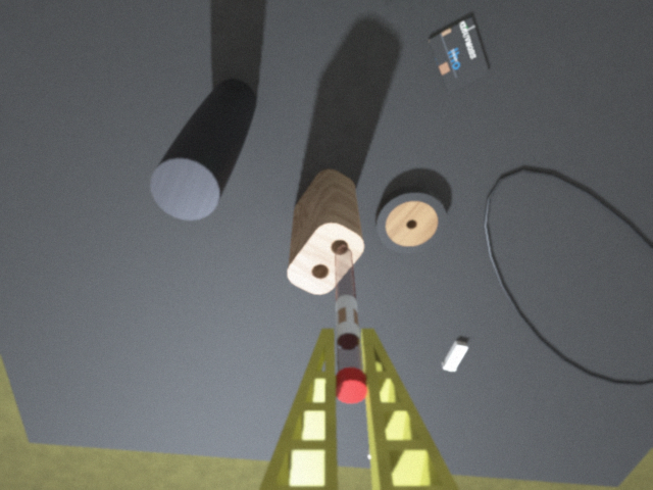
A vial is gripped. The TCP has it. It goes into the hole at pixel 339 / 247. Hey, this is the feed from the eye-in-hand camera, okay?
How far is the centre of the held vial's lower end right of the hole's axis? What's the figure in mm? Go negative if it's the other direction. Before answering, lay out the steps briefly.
Tip at (342, 246), hole at (339, 247)
Gap along the axis ≈ 11.3 mm
Pushed straight in, it lands at (342, 234)
Its miss has a component of 3.0 px right
Scale that way ≈ 1.93 px/mm
Offset = 3.0 / 1.93 = 1.6 mm
Answer: 1.6
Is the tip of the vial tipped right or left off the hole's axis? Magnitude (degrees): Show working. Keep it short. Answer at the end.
Tip at (342, 246)
50 mm back along its center line: (346, 310)
If it were straight, that would be at (348, 313)
The difference has a component of 1.3 px left
At about 2.48 px/mm, that's 1.3 / 2.48 = 0.5 mm
Its back end leans asin(0.5 / 50) = 1° that way, so its tip points right
Answer: right, 1 degree
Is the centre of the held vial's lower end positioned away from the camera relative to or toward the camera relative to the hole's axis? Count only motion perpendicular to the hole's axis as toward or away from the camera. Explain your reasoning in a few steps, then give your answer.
Tip at (342, 246), hole at (339, 247)
Gap along the axis ≈ 11.3 mm
Pushed straight in, it lands at (342, 234)
Its miss has a component of 12.1 px toward the camera
Scale that way ≈ 1.63 px/mm
Offset = 12.1 / 1.63 = 7.4 mm
Answer: toward
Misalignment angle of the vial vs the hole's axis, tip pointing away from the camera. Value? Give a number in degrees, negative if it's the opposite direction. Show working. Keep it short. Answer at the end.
Tip at (342, 246)
50 mm back along its center line: (346, 310)
If it were straight, that would be at (348, 313)
The difference has a component of 3.6 px toward the camera
At about 1.9 px/mm, that's 3.6 / 1.9 = 1.9 mm
Its back end leans asin(1.9 / 50) = 2° that way, so its tip points away from the camera
Answer: 2
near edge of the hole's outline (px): (339, 239)
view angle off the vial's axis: 31 degrees
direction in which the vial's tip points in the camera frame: [0.00, -0.51, 0.86]
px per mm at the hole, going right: 1.9
